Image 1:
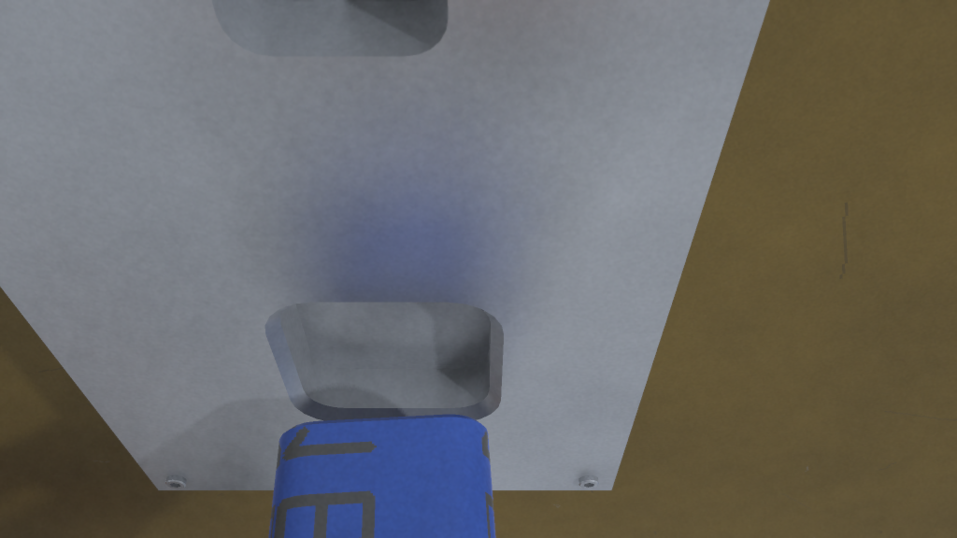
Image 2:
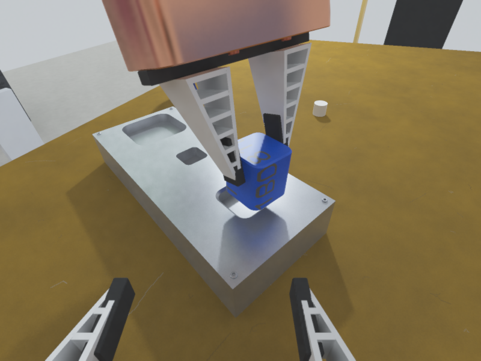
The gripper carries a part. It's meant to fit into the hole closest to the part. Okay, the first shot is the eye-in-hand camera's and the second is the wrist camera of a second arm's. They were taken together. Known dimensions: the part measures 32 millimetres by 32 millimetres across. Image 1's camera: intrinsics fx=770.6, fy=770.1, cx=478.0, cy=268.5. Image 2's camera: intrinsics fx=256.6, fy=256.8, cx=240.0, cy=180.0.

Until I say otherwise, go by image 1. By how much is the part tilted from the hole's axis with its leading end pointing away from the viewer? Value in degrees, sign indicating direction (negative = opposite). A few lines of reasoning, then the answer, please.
If it were straight, the part would be seen about 65° from end-on
It's seen about 65° from end-on
Its back end leans 65 - 65 = 0°
Answer: 0
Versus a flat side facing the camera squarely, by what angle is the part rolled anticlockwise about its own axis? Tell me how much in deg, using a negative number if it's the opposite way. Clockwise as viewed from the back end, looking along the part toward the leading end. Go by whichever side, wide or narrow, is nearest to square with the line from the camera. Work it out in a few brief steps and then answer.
Across its leading end, its midline runs from x=298, y=465 to x=481, y=455
Square to the camera, that would run from x=297, y=461 to x=480, y=459
So it's rolled about 5° anticlockwise
Answer: 5
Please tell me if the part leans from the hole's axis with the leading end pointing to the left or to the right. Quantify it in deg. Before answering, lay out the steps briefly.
Leading end at x=390, y=460
10 mm back along its center line: x=389, y=520
If it were straight, that would be at x=385, y=519
The difference has a component of 3.9 px to the right
At about 6.41 px/mm, that's 3.9 / 6.41 = 0.6 mm
Its back end leans asin(0.6 / 10) = 3° that way, so its leading end points to the left
Answer: 3° left
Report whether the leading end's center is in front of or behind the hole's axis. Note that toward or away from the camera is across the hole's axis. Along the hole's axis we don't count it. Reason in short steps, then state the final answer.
Image 1: leading end at x=390, y=460, hole at x=390, y=369
Image 2: leading end at x=255, y=190, hole at x=245, y=195
Let g be the gap along the axis, d the offset away from image 1's camera, and s the offset to the right in image 1
s ≈ 1.2 mm
In image 1 it looks 14.8 mm out along the axis: 0.85 g + 0.53 d = 14.8
In image 2 it looks 3.0 mm out along the axis: 0.73 g - 0.57 d + 0.39 s = 3.0
Solving: g = 11.2 mm, d = 9.9 mm
Answer: Behind
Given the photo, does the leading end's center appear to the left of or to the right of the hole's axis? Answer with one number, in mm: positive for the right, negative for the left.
1.2
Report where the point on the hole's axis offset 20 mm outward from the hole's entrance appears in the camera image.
x=380, y=485
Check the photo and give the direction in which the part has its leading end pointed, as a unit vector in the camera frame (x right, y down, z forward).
[-0.06, -0.78, 0.62]
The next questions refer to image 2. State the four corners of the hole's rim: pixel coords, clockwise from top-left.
x=214, y=194, x=246, y=175, x=277, y=196, x=244, y=219
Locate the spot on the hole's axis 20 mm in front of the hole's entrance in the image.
x=245, y=174
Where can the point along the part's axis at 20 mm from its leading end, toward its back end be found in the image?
x=257, y=167
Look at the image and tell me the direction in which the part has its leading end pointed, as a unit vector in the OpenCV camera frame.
[-0.03, 0.78, 0.62]
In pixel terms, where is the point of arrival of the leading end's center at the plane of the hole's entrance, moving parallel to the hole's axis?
x=255, y=202
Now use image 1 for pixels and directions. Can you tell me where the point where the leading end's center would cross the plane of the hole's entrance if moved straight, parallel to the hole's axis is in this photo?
x=395, y=400
